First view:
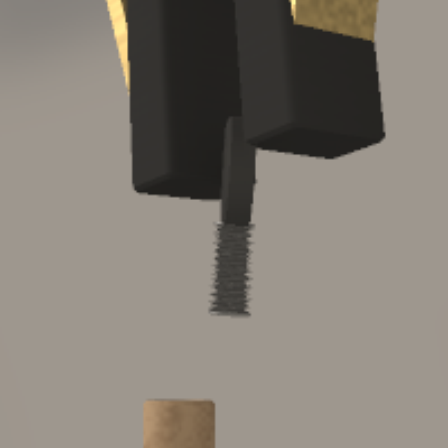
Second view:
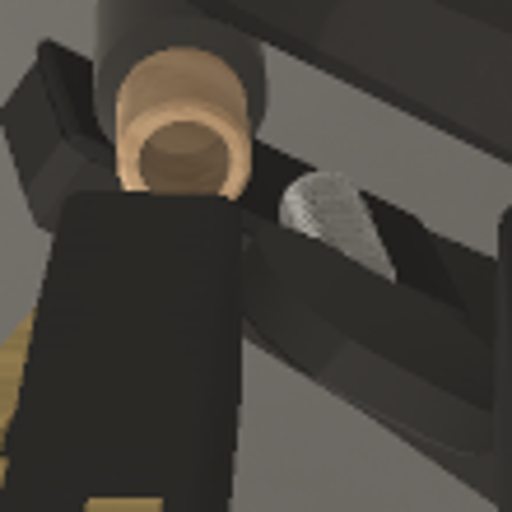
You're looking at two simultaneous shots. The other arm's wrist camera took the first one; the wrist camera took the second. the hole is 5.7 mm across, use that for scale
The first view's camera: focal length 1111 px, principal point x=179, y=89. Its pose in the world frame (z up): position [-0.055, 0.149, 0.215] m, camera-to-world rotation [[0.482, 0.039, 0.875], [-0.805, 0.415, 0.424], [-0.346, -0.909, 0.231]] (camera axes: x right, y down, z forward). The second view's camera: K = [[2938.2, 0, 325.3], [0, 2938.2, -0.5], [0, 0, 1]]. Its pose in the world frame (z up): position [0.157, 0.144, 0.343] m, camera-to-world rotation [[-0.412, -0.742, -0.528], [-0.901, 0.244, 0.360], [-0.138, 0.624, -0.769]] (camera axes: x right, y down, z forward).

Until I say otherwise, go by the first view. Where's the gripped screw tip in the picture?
x=229, y=315

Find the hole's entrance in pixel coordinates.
x=179, y=400

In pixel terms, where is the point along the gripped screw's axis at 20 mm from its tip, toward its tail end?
x=239, y=138

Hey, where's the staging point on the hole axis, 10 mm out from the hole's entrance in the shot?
x=179, y=312

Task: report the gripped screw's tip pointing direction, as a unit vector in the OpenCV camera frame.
[-0.07, 0.99, -0.14]

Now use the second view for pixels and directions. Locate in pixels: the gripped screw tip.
x=319, y=206

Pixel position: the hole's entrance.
x=184, y=163

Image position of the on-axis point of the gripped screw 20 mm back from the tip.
x=391, y=377

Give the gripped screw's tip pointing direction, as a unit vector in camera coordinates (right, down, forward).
[-0.19, -0.38, 0.90]

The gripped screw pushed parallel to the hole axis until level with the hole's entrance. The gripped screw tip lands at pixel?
x=309, y=137

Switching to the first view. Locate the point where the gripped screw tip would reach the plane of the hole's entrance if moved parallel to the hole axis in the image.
x=230, y=401

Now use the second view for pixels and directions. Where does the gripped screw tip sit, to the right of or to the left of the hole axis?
right

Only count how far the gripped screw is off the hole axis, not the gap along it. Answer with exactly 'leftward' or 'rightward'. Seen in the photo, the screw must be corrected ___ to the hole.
leftward

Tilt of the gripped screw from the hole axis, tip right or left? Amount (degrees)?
left, 7 degrees

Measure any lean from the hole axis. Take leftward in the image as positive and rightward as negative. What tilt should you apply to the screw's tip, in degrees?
-7°

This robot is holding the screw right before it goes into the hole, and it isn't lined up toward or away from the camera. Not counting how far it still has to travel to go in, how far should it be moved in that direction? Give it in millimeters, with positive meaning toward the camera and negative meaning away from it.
-0.9 mm
